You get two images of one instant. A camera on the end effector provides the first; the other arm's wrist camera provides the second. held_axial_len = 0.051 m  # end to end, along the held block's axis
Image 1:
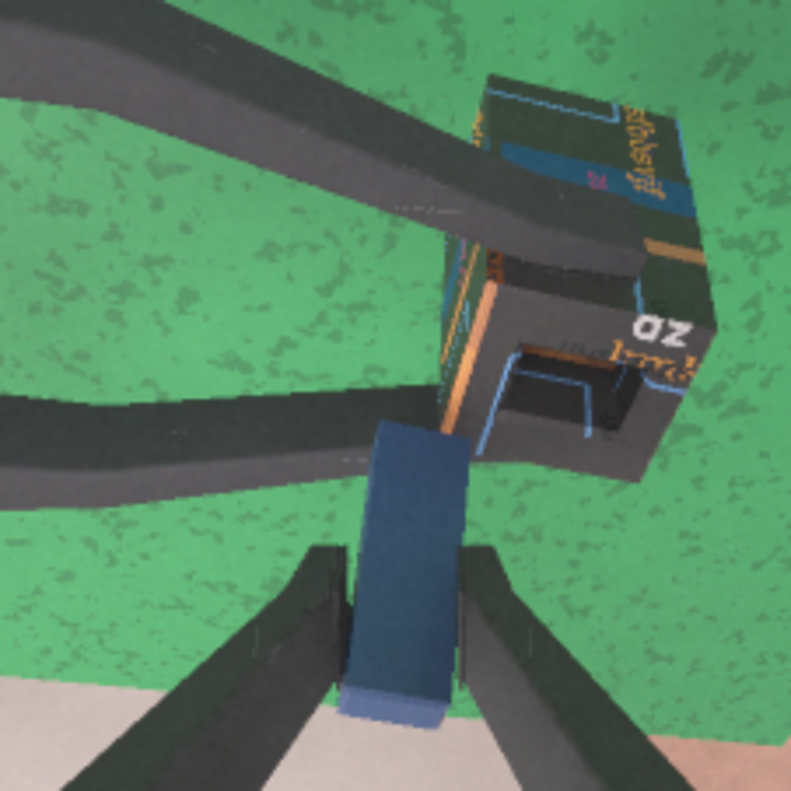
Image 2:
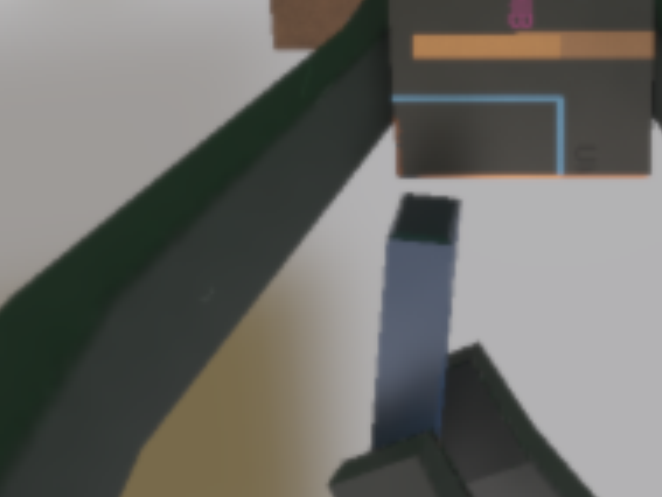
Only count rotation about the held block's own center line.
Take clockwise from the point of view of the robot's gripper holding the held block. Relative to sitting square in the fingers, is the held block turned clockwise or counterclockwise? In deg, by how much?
13° clockwise
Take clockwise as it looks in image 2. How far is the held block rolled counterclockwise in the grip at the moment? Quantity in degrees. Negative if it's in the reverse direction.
13
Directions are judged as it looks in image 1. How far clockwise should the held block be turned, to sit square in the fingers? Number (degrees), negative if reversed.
-13
